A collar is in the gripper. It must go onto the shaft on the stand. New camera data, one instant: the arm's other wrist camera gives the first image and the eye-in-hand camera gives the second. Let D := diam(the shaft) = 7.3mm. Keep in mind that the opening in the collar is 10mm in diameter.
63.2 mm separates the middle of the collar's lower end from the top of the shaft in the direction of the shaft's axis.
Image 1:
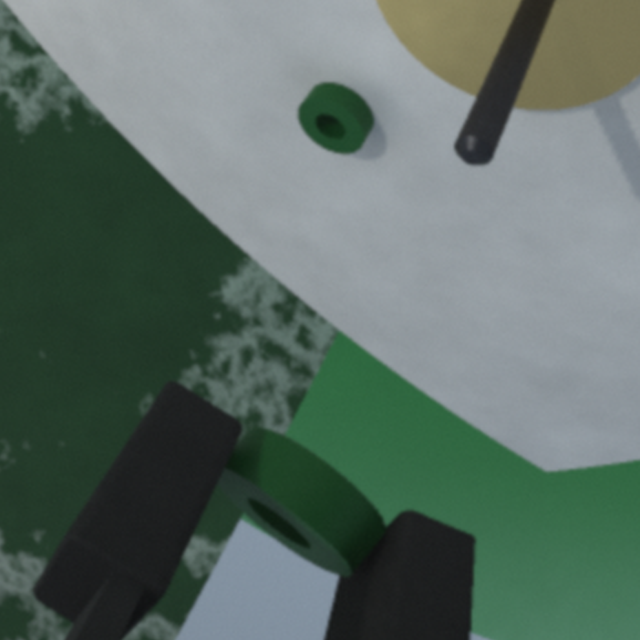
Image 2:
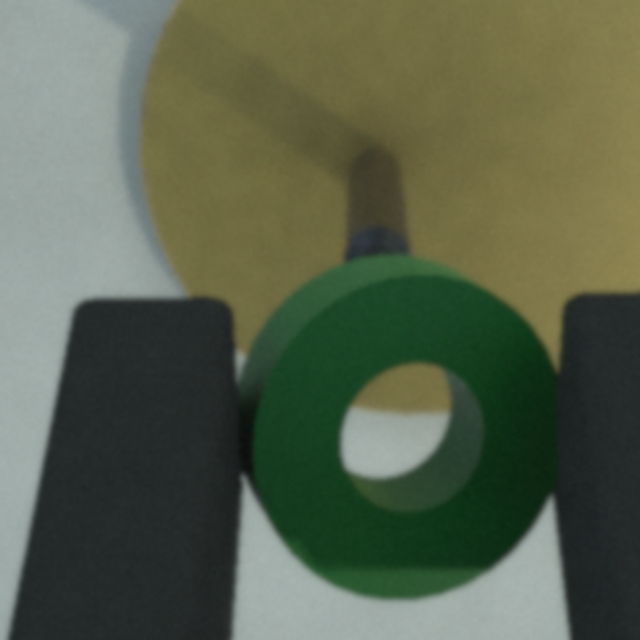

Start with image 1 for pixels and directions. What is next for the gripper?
Swing the collar's tail end 14 degrees to the right, pivoting on its leading end. Shift the collar 3.2 mm nearer to the camera. Then slide it straight on.
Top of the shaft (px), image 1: x=470, y=157
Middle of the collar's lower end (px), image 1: x=315, y=482
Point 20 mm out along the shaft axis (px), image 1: x=433, y=241
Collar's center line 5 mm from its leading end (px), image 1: x=292, y=508
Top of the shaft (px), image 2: x=377, y=263
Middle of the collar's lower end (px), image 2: x=384, y=407
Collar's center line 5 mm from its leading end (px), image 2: x=402, y=426
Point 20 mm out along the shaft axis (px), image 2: x=379, y=308
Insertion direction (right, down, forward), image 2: [-0.03, -0.06, 1.00]
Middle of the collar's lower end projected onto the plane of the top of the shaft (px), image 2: x=378, y=232
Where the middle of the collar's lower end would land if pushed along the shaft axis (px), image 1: x=462, y=166
